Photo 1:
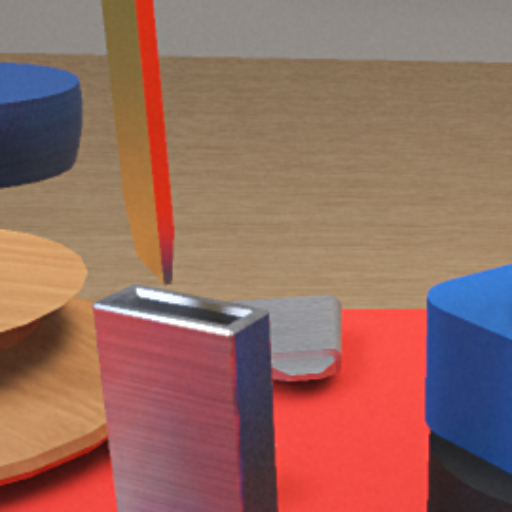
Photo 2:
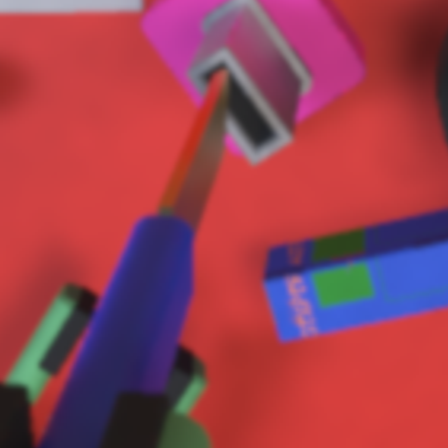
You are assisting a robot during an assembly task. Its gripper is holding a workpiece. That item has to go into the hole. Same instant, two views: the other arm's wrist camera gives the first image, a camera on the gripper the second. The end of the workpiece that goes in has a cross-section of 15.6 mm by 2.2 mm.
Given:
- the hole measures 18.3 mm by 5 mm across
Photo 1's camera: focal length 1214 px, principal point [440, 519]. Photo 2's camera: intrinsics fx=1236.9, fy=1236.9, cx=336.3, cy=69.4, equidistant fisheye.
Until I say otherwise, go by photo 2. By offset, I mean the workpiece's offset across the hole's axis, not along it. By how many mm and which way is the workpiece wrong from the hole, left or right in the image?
3 mm left
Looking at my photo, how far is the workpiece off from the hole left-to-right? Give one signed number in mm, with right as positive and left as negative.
-3 mm
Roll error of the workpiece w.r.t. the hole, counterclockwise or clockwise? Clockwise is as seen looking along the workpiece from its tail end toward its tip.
Clockwise
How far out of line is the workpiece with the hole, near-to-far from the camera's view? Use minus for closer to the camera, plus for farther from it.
-2 mm
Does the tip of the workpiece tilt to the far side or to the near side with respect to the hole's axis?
Near side
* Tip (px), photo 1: [153, 269]
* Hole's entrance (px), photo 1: [180, 306]
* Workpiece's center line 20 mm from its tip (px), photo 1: [139, 125]
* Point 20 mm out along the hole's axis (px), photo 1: [168, 164]
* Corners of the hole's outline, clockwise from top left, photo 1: [116, 301], [137, 290], [245, 311], [225, 323]
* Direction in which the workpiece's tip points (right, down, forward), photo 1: [-0.03, 0.84, 0.55]
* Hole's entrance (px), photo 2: [239, 107]
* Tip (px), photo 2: [224, 100]
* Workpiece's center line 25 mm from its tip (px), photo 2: [206, 148]
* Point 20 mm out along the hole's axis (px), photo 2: [229, 140]
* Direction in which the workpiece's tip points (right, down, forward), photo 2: [0.05, -0.32, 0.95]
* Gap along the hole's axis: 5 mm
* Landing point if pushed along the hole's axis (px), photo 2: [227, 93]
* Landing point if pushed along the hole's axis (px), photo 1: [156, 302]
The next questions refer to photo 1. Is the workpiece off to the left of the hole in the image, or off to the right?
It's off to the left.
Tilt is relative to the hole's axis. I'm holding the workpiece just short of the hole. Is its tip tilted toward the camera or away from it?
Away from the camera.
